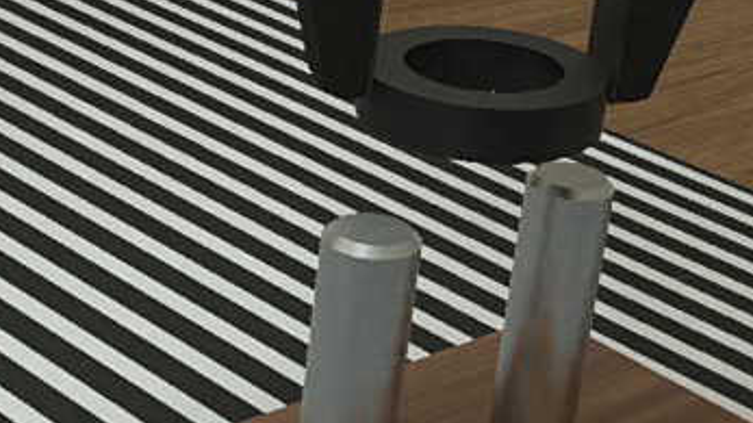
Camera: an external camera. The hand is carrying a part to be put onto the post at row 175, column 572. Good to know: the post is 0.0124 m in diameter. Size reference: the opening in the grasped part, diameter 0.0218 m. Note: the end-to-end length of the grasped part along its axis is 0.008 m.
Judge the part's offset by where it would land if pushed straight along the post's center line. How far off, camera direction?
1.8 mm too close to the camera.
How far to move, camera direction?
1.8 mm away from the camera.
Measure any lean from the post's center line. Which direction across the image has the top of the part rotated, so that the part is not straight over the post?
Left
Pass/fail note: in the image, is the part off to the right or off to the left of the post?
Off to the left
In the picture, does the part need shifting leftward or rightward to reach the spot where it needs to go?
It needs shifting rightward.
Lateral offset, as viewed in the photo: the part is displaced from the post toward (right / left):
Left
